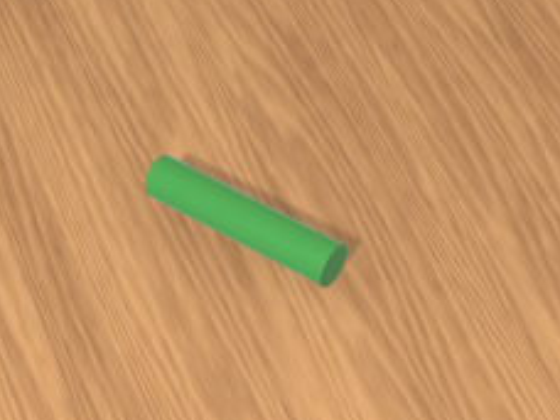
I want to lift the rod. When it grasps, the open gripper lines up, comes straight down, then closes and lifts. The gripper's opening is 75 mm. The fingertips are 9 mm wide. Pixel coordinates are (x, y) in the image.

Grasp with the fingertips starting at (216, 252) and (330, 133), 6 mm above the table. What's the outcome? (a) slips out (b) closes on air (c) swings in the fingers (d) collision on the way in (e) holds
e
